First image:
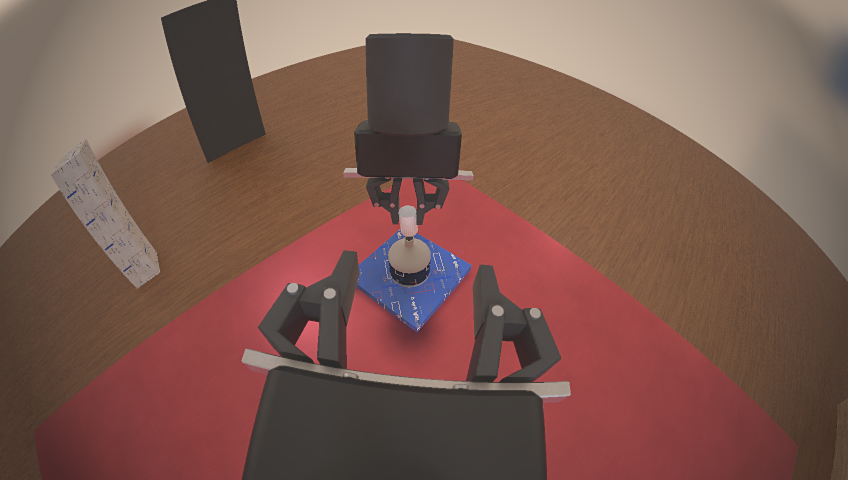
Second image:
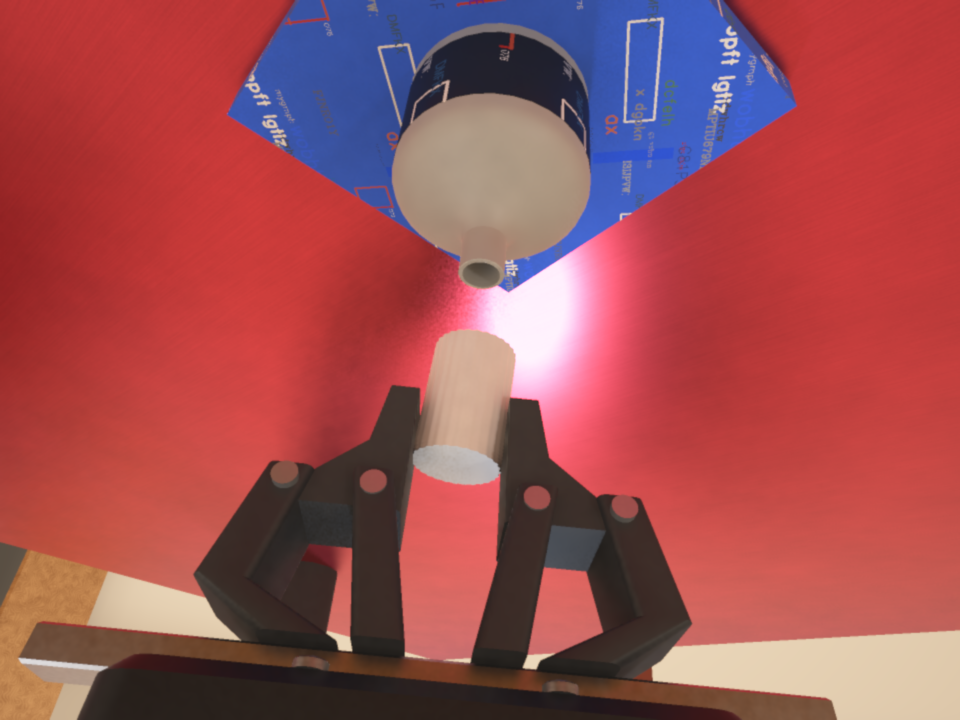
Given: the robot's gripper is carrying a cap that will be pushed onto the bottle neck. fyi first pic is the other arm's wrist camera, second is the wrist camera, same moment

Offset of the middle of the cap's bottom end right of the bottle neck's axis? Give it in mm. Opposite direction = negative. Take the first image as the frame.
+0.3
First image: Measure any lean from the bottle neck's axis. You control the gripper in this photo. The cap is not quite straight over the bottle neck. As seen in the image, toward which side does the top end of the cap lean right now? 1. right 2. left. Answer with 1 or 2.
2
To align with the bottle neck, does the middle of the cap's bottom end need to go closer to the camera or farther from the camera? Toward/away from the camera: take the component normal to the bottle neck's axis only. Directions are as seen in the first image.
farther
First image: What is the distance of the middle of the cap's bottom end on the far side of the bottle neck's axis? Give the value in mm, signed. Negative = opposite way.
-5.6
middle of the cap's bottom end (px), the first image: [409, 230]
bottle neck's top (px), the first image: [409, 238]
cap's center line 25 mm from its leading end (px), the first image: [407, 213]
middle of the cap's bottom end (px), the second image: [475, 353]
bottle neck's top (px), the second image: [481, 275]
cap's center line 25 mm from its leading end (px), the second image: [457, 456]
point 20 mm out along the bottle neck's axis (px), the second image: [473, 347]
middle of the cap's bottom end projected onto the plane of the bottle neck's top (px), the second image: [482, 290]
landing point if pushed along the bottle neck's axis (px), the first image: [409, 241]
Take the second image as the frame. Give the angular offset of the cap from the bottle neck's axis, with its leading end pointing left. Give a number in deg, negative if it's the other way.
-4
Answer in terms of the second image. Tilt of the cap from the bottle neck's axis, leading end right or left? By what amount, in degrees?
right, 4 degrees
